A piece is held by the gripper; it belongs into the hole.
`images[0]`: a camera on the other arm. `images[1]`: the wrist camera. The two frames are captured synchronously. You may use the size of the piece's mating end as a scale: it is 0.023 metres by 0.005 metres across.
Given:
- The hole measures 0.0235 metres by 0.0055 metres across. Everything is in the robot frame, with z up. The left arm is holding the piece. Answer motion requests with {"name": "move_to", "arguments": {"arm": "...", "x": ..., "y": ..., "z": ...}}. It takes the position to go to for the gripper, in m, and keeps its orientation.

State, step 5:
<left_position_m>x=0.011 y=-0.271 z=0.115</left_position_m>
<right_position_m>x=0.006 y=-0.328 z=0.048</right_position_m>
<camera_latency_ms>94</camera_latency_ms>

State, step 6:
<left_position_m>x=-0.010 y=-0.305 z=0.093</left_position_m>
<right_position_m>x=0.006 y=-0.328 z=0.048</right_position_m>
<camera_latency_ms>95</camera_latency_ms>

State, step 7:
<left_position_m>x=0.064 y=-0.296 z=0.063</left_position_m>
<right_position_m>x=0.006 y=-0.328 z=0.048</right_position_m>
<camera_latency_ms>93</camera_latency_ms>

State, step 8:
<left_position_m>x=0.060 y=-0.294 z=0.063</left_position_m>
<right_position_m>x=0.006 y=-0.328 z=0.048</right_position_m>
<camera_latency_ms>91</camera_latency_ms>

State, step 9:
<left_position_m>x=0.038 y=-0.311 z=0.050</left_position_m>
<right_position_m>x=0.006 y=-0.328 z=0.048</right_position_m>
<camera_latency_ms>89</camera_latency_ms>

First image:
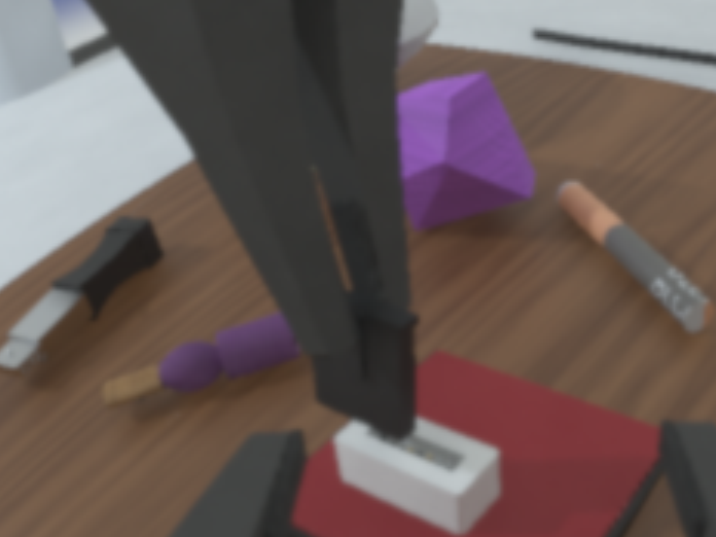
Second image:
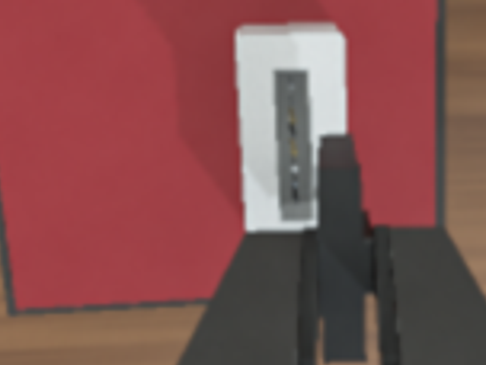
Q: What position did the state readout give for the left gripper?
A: x=0.038 y=-0.311 z=0.050
